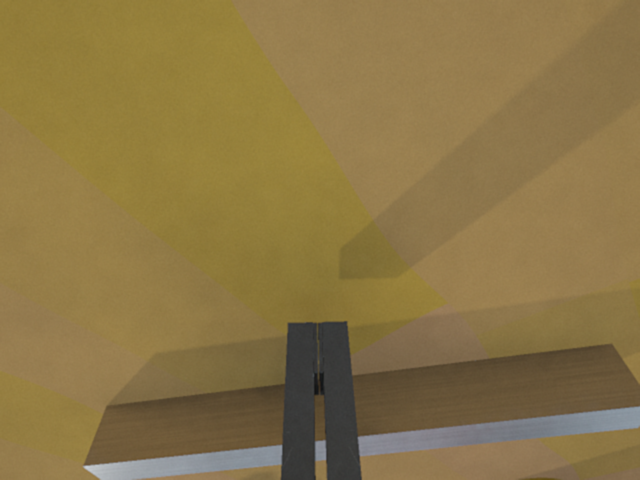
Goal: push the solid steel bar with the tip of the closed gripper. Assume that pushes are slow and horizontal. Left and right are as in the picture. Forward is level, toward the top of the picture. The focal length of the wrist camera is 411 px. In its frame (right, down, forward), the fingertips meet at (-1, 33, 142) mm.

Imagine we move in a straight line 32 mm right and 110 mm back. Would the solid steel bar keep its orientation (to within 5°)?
No
